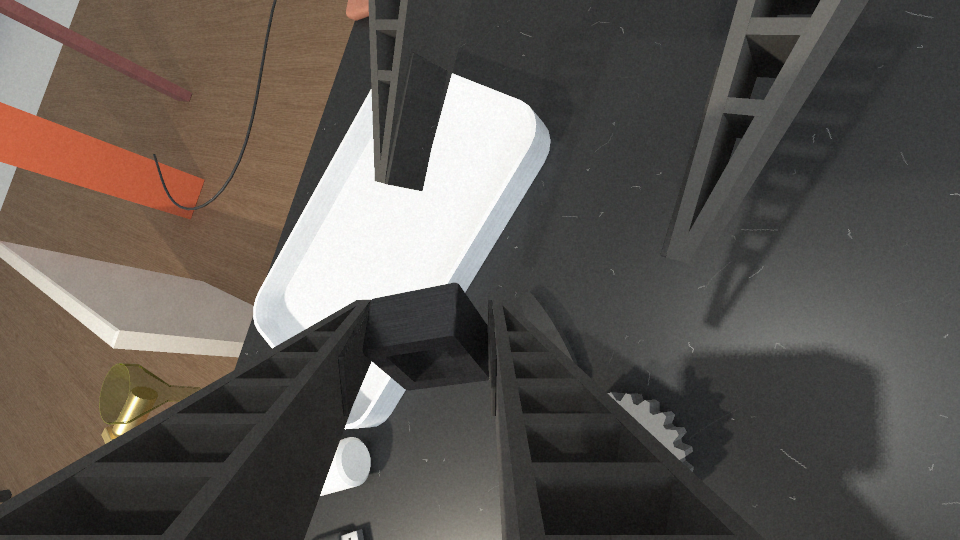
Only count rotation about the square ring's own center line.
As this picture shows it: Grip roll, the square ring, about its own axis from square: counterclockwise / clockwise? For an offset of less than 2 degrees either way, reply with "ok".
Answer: counterclockwise

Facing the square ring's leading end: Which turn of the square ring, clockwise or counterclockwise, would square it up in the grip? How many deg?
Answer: 21 degrees counterclockwise
